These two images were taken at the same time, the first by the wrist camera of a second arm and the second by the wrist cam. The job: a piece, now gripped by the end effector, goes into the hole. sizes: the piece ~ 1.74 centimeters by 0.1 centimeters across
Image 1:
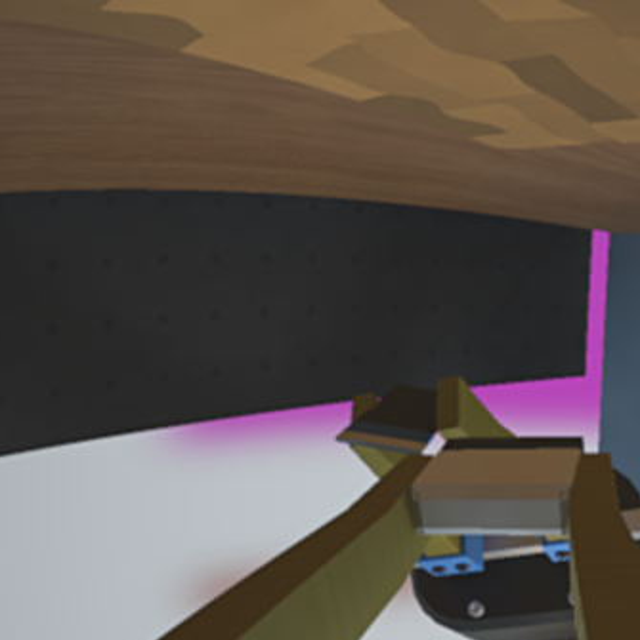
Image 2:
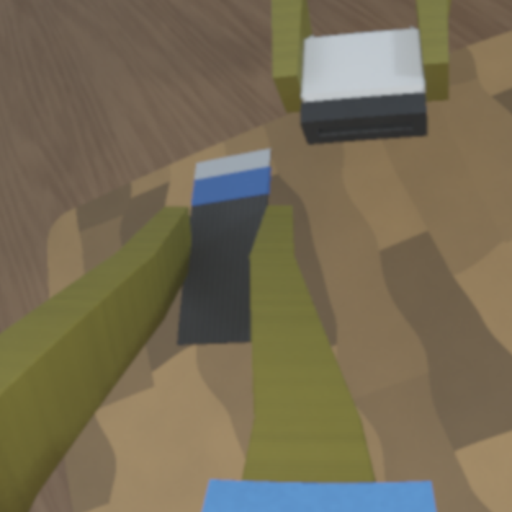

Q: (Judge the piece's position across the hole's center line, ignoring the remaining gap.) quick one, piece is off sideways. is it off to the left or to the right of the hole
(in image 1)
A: to the left
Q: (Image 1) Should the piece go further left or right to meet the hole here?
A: right
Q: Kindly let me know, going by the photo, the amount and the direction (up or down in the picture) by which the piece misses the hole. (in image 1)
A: Up, 2 mm
